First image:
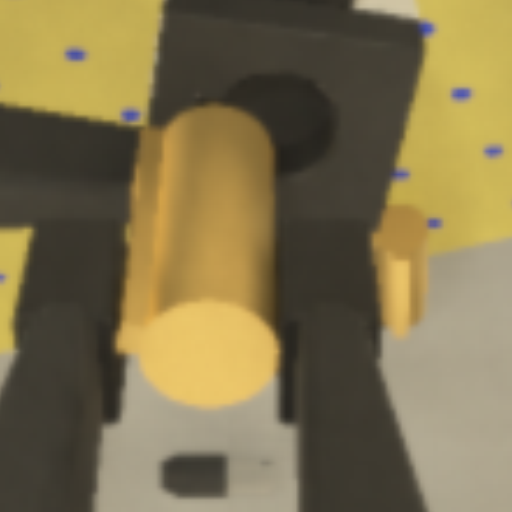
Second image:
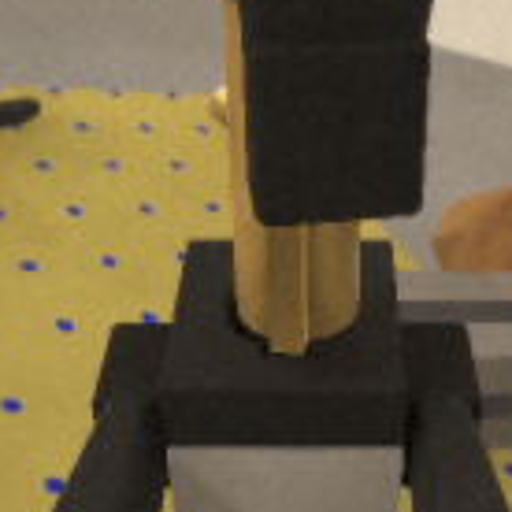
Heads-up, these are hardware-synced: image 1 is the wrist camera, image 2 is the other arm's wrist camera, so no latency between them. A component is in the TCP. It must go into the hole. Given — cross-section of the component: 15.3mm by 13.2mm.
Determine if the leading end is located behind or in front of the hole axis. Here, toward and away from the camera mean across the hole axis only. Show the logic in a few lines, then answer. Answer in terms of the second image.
The second image: leading end at (297, 304), hole at (286, 305)
The first image: leading end at (214, 154), hole at (277, 128)
Let g be the gap along the axis, d the offset away from the second image's camera, and s the offset to the right in the second image
s ≈ 1.3 mm
In the second image it looks 0.1 mm out along the axis: 0.82 g + 0.57 d = 0.1
In the first image it looks -7.3 mm across the axis (right is positive): 0.99 d - 0.17 s = -7.3
Solving: g = 5.1 mm, d = -7.2 mm
Answer: In front
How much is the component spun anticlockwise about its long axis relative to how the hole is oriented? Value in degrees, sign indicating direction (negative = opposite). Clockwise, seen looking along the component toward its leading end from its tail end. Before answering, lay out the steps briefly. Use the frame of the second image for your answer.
Across its leading end, its midline runs from (238, 300) to (358, 308)
Matched to the hole, that would run from (237, 304) to (358, 304)
So it's rolled about 6° clockwise
Answer: -6
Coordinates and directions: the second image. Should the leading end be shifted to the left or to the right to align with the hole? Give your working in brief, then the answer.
Leading end at (297, 304), hole at (286, 305)
Gap along the axis ≈ 5.1 mm
Pushed straight in, it lands at (298, 342)
Its miss has a component of 11.8 px to the right
Scale that way ≈ 8.82 px/mm
Offset = 11.8 / 8.82 = 1.3 mm
Answer: Left
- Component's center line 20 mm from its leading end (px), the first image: (211, 258)
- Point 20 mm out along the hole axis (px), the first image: (280, 226)
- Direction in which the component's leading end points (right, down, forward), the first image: [0.01, -0.61, 0.79]
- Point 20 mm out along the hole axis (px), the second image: (282, 151)
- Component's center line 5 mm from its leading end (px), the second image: (297, 265)
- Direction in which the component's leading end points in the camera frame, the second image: [0.00, 0.81, 0.59]
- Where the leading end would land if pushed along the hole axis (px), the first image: (215, 131)
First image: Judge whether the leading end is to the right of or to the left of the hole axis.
Left
